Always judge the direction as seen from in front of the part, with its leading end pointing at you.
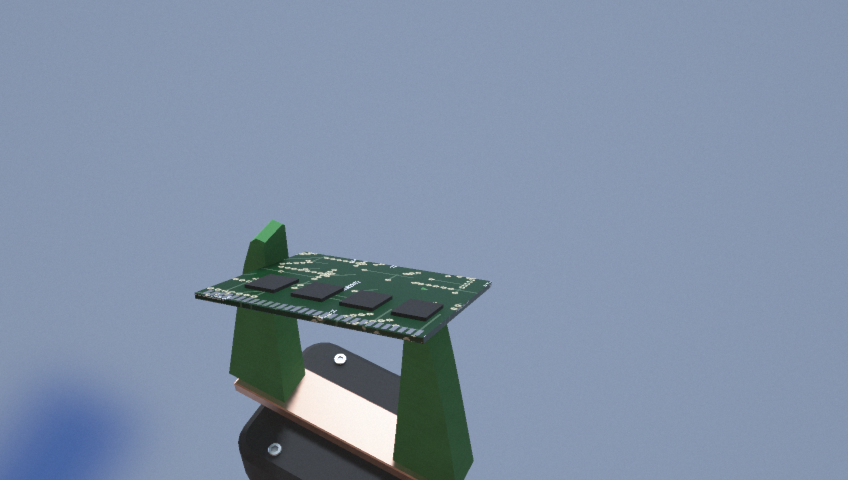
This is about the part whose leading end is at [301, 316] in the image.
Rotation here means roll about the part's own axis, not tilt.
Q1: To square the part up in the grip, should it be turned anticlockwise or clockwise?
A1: clockwise
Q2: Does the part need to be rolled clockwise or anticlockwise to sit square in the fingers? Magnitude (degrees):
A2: clockwise, 15.2°
